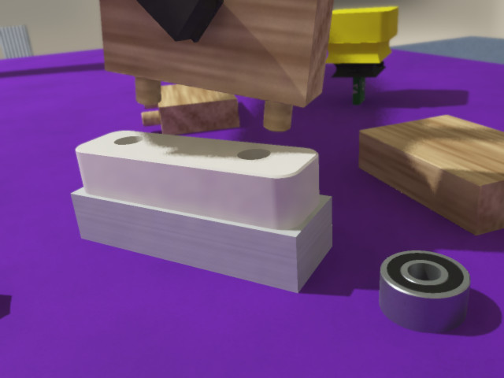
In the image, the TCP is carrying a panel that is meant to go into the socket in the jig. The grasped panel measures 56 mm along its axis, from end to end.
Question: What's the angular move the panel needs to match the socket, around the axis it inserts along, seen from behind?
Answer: 5 degrees clockwise
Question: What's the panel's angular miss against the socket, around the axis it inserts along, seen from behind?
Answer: 5 degrees counterclockwise
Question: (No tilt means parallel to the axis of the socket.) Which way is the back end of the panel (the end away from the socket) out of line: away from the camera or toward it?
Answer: Toward it
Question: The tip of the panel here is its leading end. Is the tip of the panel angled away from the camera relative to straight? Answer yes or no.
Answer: yes
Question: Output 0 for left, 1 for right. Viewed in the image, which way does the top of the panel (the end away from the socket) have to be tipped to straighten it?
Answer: 0
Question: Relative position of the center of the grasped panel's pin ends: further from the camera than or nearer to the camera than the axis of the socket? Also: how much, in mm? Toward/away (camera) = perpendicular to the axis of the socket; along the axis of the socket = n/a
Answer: Further, 12 mm
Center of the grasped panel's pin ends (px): (209, 114)
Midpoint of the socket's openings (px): (186, 146)
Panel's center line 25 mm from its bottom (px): (211, 35)
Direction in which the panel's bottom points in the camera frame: [-0.06, 0.89, 0.46]
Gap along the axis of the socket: 6 mm
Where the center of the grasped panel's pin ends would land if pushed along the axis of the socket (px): (211, 133)
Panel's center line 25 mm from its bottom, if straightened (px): (201, 34)
